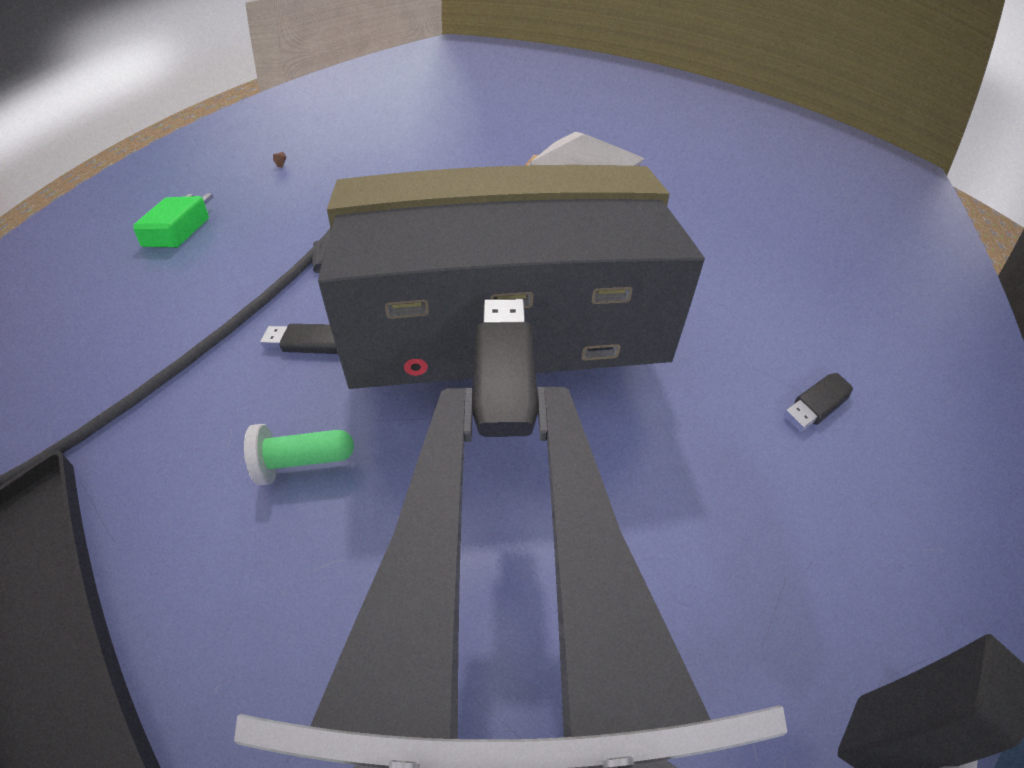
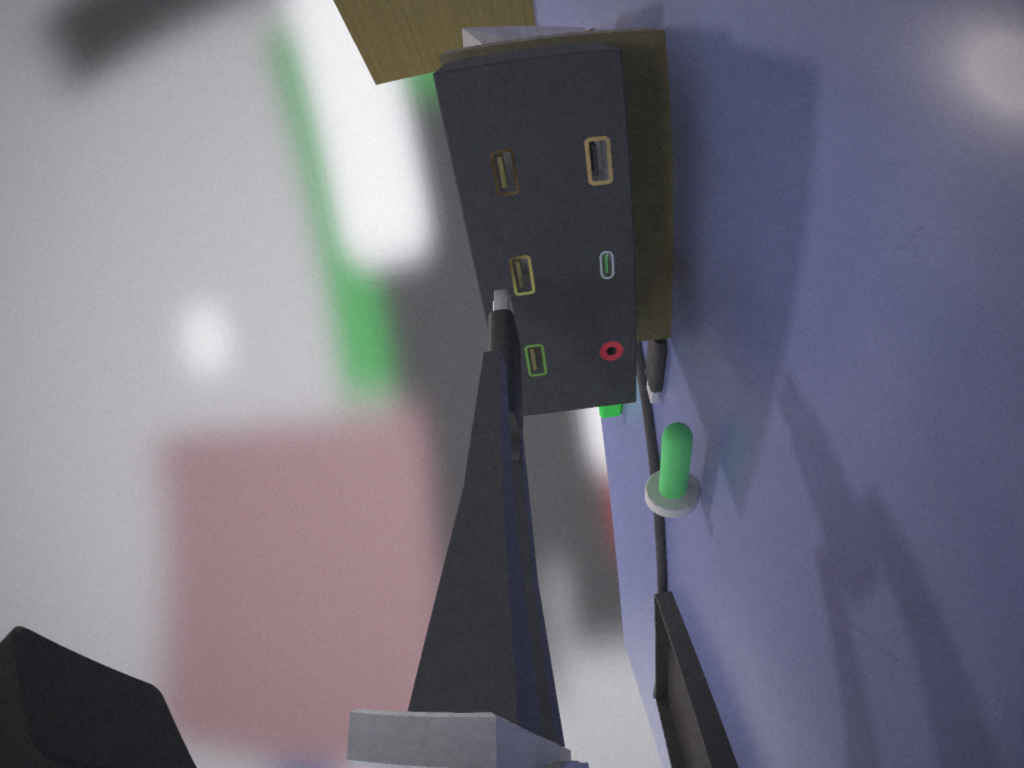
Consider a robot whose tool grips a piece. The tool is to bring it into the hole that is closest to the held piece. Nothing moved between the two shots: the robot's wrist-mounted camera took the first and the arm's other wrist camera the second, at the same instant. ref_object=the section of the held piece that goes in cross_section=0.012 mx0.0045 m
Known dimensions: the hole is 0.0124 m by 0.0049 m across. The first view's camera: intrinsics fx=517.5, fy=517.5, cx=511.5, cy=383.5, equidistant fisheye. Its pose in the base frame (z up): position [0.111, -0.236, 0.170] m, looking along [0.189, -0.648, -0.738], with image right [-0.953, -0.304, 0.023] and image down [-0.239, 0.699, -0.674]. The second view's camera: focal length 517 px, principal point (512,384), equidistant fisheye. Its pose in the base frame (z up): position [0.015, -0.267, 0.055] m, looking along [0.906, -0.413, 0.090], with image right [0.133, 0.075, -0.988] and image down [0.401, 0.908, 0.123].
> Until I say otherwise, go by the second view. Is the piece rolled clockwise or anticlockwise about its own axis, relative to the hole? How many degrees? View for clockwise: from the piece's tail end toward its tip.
1.2 deg anticlockwise
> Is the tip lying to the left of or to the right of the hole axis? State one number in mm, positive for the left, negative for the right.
5.9
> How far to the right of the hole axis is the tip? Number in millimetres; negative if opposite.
-5.9
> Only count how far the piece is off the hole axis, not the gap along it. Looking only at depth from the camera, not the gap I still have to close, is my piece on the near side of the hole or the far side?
It's on the far side.
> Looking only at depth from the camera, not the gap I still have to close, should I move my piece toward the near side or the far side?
Toward the near side.
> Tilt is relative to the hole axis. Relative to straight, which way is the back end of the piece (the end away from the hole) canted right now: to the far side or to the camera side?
Far side
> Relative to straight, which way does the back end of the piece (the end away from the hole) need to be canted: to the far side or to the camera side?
Camera side
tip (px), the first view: (503,305)
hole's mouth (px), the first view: (511,301)
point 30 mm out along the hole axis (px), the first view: (525,364)
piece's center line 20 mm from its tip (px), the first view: (504,349)
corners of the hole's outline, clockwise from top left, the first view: (493,296), (530,294), (529,305), (493,308)
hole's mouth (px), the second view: (522,275)
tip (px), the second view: (504,304)
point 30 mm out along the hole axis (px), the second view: (525,327)
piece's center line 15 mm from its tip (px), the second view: (504,336)
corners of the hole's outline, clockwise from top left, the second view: (511,259), (527,257), (532,291), (517,293)
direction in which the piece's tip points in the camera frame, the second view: [-0.02, -0.73, 0.68]
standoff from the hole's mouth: 9.7 mm
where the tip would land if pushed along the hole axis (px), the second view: (504,288)
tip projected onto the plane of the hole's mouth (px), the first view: (500,286)
